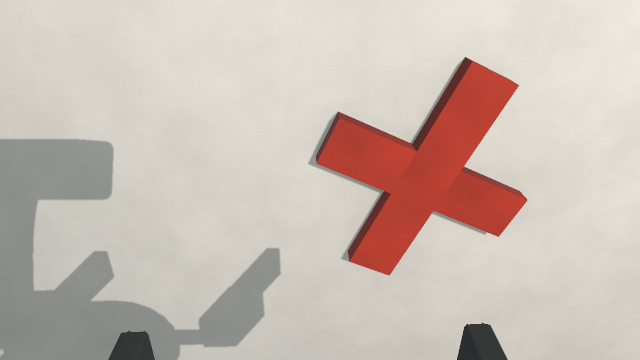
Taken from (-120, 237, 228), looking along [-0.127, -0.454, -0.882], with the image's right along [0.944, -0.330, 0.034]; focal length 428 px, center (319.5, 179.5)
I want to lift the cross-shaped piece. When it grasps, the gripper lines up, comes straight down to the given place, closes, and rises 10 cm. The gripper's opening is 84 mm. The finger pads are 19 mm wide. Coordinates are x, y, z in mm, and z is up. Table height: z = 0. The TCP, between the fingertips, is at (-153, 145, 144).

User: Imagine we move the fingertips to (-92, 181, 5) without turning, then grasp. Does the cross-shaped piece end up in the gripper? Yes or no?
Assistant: No
